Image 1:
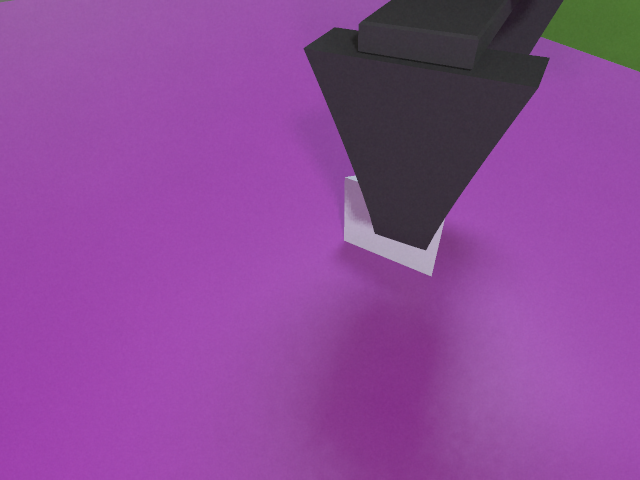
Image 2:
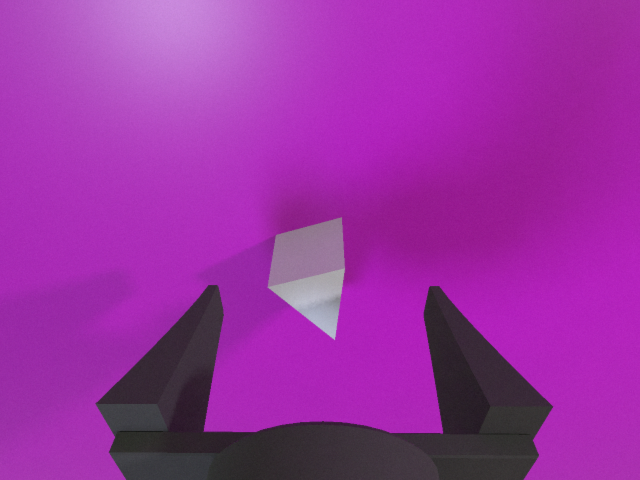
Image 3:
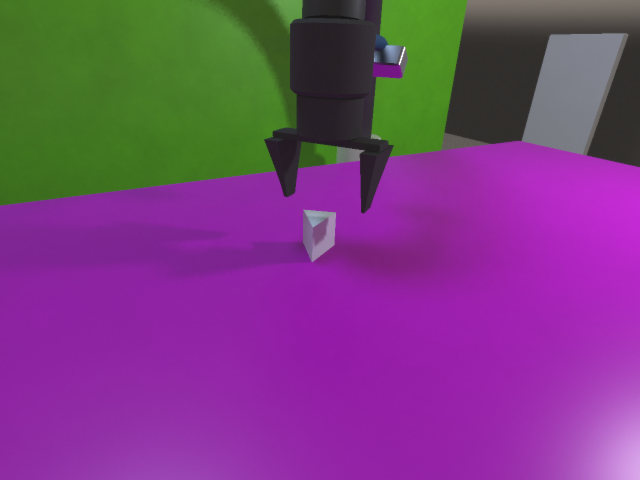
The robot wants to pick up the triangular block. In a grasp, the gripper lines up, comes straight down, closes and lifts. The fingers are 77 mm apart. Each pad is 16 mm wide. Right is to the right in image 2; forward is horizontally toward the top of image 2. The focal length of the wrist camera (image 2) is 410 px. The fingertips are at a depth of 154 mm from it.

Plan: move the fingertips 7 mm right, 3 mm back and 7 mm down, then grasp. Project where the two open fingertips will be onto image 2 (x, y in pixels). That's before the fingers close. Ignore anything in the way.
(243, 291) and (439, 292)

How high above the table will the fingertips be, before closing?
39 mm

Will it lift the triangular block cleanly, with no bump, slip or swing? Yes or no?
No
